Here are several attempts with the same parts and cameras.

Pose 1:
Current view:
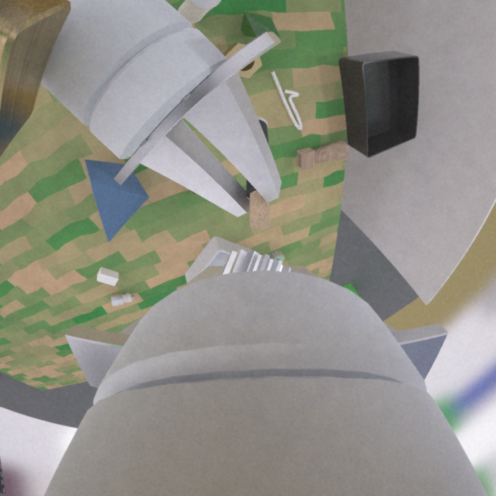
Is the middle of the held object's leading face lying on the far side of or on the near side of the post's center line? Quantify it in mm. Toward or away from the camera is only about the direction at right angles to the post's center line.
Near side, 3.2 mm
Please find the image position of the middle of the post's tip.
(260,224)

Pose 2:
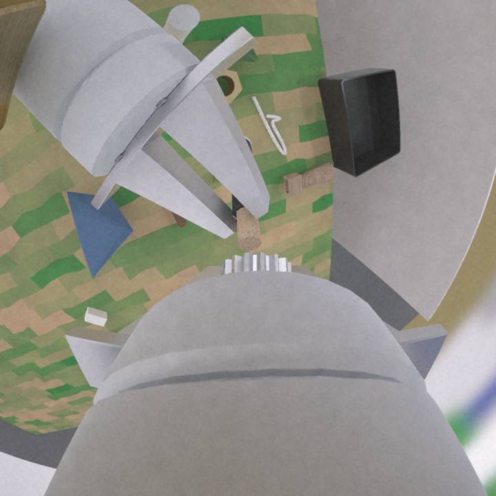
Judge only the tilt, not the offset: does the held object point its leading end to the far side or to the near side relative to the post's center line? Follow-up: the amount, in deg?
Near side, 8°
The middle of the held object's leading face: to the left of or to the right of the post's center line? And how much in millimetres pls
Right, 2.0 mm
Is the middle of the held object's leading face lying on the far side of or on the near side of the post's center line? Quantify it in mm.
Far side, 6.0 mm
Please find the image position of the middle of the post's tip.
(249,243)

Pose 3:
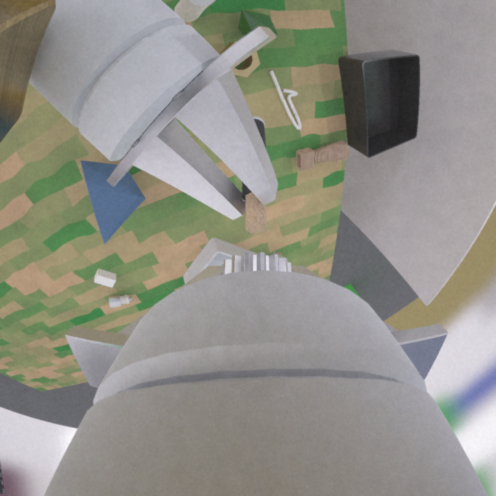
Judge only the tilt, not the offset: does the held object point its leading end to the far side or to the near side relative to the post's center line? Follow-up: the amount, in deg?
0°
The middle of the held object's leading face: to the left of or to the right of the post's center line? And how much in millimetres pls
0.0 mm
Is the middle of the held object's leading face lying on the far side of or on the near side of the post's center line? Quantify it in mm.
0.0 mm
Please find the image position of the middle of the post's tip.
(255,228)

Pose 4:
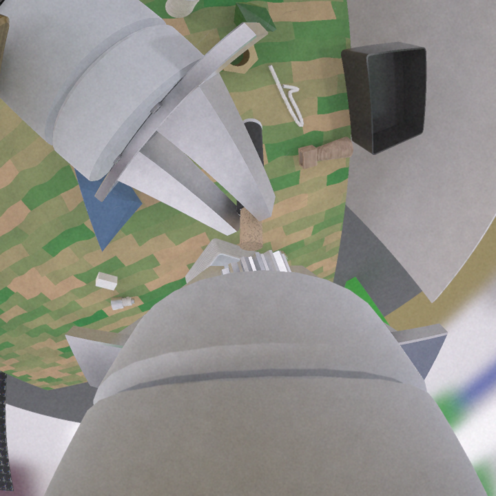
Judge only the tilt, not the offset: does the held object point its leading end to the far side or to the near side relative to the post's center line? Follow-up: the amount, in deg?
0°
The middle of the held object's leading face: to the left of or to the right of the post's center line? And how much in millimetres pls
Right, 0.3 mm
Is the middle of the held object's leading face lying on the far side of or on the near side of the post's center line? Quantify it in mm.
Far side, 3.4 mm
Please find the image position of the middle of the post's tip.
(251,246)

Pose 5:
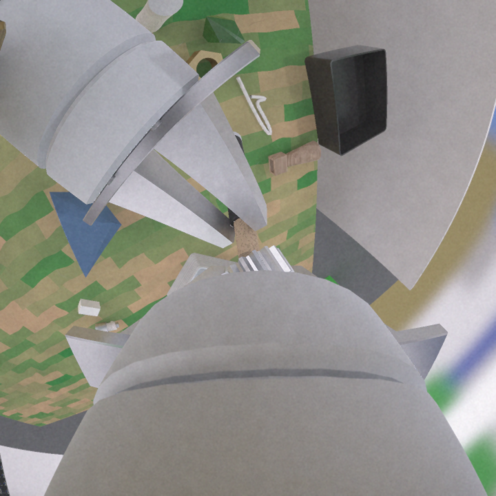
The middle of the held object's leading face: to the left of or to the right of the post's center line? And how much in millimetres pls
Left, 0.9 mm
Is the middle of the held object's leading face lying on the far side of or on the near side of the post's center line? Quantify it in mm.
Near side, 1.8 mm
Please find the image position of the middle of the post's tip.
(249,255)

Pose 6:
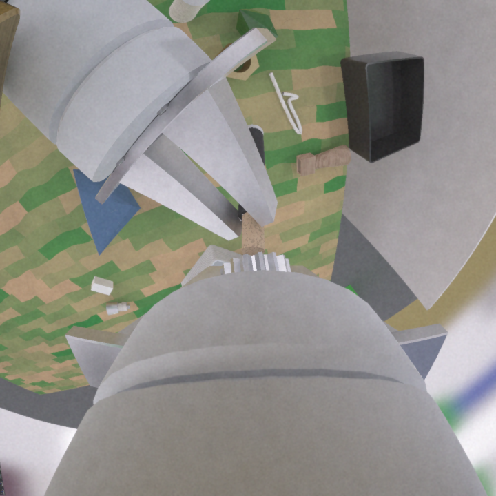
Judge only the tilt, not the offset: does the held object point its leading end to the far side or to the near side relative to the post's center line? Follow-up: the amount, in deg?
0°
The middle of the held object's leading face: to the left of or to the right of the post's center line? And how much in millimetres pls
Right, 0.6 mm
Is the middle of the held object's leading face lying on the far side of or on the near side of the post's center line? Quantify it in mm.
Far side, 2.7 mm
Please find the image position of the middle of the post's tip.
(253,251)

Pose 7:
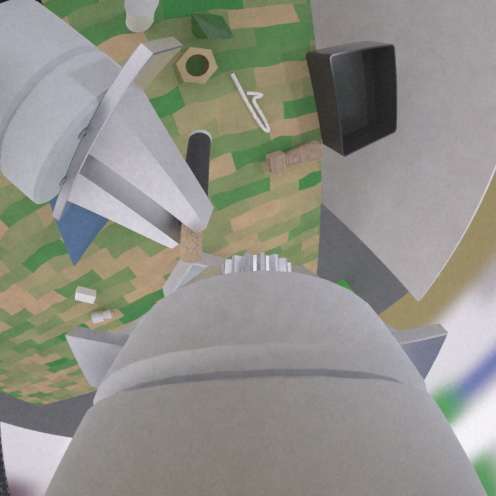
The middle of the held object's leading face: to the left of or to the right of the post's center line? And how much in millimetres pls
Right, 31.2 mm
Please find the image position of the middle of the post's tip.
(190,258)

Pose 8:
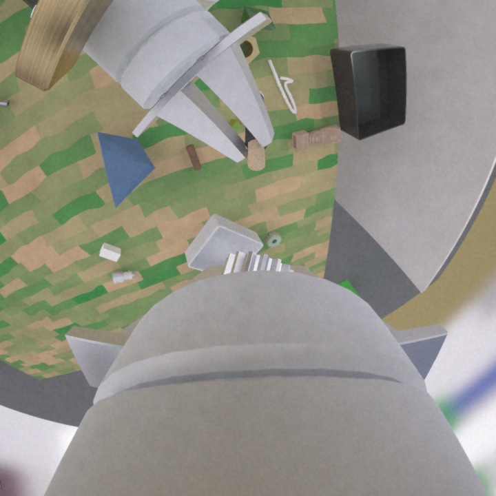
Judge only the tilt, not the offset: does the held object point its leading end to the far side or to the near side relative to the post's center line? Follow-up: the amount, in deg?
0°
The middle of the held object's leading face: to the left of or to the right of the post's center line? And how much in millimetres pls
Right, 0.6 mm
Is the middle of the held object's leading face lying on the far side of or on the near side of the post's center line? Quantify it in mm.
Near side, 2.2 mm
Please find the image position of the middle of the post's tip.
(256,164)
